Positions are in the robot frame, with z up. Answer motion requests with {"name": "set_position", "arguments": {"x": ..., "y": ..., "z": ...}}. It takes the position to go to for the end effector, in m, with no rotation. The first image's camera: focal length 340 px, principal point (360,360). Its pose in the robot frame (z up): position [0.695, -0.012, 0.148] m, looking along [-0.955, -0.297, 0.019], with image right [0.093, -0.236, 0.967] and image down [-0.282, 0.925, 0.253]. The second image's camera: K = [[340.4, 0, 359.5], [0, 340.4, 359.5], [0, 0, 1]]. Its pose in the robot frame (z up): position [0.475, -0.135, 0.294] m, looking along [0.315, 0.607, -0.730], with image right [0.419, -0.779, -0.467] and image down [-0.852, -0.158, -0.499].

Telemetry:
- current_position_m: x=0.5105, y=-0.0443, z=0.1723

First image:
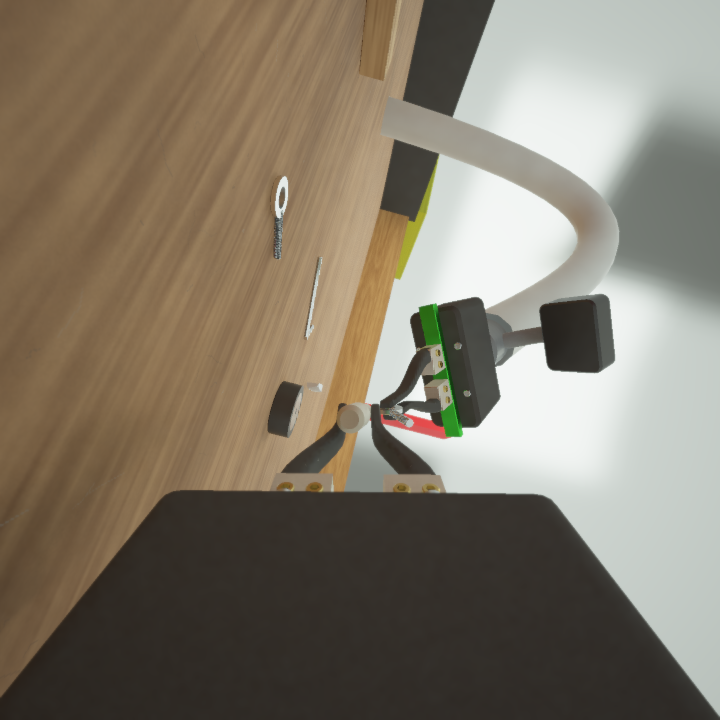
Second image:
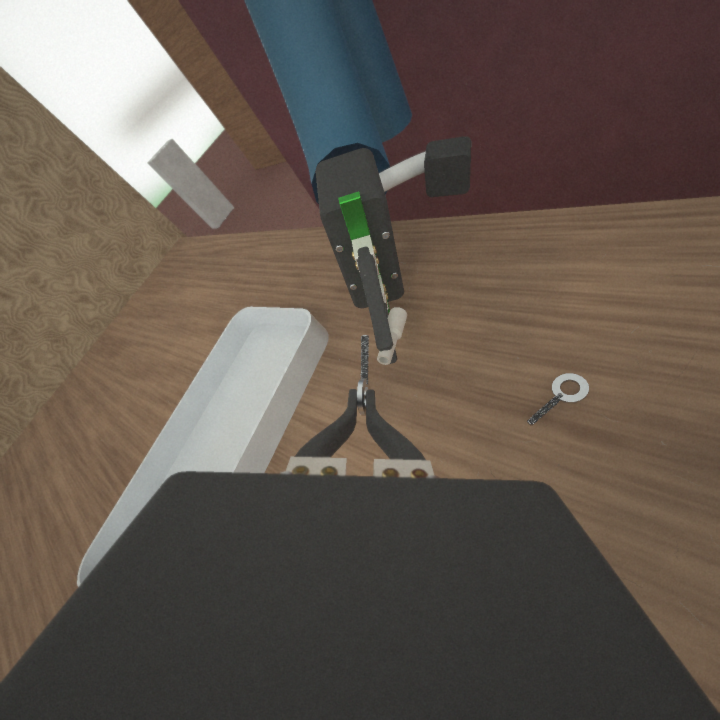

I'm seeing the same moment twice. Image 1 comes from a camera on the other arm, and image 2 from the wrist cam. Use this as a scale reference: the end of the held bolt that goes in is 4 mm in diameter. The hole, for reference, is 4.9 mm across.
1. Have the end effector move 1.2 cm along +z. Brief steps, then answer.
Now at x=0.5105, y=-0.0443, z=0.1723
Move by x=0.0000, y=0.0000, z=0.0120
x: 0.5105 + 0.0000 = 0.5105
y: -0.0443 + 0.0000 = -0.0443
z: 0.1723 + 0.0120 = 0.1843
So: {"name": "set_position", "arguments": {"x": 0.5105, "y": -0.0443, "z": 0.1843}}
